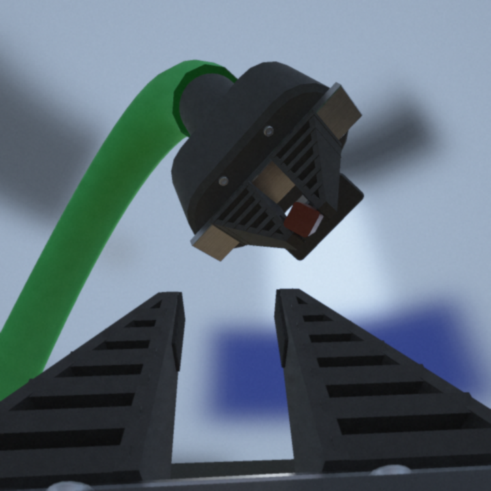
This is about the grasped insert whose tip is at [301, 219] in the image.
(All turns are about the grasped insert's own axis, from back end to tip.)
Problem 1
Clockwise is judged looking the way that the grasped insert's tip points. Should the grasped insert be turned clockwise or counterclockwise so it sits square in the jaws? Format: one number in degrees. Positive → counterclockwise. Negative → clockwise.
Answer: 17
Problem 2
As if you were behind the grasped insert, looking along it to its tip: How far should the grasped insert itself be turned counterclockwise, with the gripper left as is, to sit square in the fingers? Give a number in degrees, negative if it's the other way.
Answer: 17
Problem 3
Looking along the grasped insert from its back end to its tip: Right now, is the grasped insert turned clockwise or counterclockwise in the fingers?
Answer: Clockwise
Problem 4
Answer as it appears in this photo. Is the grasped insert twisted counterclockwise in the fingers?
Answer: Yes
